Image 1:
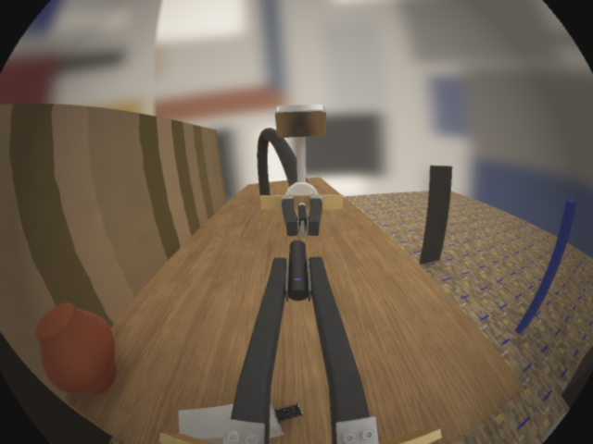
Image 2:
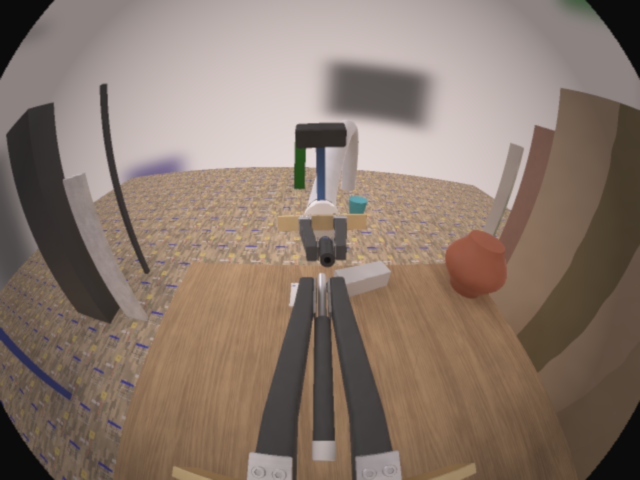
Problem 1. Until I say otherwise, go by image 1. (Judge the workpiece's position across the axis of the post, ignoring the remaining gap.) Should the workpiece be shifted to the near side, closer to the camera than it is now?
Yes
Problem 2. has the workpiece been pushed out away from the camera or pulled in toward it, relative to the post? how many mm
pushed out away from the camera, 2.0 mm
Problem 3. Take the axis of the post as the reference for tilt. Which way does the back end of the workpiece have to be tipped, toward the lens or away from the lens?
Toward the lens
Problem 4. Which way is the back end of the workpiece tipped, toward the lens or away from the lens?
Away from the lens
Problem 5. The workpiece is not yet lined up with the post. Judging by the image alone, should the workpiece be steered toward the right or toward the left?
Toward the right
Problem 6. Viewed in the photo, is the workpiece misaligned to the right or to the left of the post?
Left
